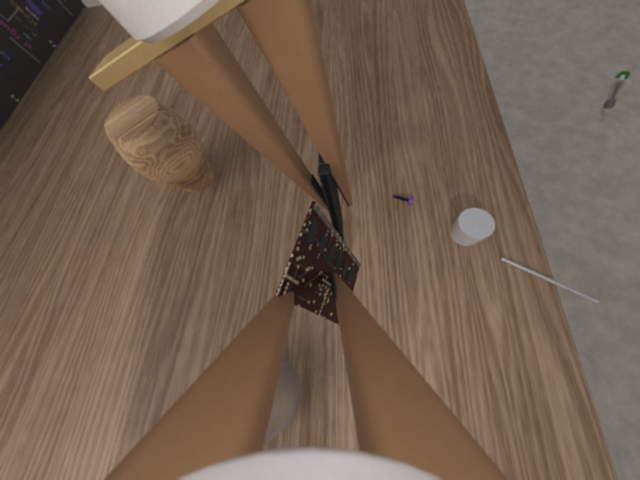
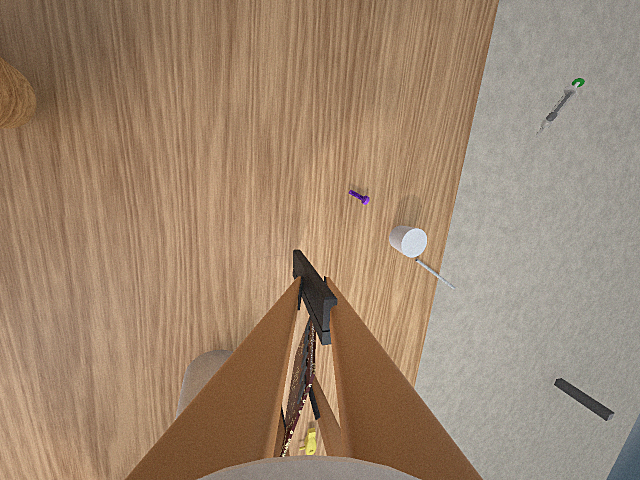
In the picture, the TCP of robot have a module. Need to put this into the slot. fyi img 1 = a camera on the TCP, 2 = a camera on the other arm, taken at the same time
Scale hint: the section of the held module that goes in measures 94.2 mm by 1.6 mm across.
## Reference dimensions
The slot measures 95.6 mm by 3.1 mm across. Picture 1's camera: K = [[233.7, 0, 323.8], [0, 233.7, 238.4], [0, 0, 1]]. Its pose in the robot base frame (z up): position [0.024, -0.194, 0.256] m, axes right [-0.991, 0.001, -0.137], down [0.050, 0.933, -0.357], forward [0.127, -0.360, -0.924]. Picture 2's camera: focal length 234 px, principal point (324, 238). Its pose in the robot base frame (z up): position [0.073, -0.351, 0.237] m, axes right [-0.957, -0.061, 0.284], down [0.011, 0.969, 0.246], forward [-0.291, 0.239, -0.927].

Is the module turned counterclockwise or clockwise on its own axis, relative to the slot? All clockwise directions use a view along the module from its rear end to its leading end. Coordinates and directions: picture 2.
counterclockwise

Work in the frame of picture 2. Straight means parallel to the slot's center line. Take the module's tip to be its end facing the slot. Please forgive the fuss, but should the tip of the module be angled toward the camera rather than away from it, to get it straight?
Yes

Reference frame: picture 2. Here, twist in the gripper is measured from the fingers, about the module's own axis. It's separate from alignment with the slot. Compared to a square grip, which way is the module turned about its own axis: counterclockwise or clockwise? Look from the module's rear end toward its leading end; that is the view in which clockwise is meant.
counterclockwise

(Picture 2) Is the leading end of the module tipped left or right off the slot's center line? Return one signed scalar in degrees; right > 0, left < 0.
17.4

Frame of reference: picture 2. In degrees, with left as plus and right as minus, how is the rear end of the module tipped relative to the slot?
+17.4°

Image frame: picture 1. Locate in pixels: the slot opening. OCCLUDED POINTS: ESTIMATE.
(334, 217)

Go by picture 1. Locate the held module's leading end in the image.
(341, 239)

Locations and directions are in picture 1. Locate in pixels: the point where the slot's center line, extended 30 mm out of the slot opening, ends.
(334, 254)

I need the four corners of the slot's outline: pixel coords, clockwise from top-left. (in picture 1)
(321, 176), (327, 176), (341, 242), (338, 242)

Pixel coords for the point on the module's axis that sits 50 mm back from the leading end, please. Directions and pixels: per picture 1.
(319, 308)

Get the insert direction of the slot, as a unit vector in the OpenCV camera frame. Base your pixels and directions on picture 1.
[0.01, -0.91, 0.42]

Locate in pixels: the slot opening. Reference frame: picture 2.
(307, 300)

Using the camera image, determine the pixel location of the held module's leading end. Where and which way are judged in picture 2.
(315, 327)

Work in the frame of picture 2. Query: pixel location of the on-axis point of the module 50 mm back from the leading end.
(291, 391)

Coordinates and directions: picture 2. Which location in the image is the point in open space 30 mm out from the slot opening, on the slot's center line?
(306, 340)

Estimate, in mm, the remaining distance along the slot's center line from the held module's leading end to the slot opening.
19.5 mm

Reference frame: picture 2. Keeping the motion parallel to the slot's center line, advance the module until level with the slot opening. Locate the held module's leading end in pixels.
(316, 300)

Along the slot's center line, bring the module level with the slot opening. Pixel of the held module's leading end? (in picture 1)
(341, 215)
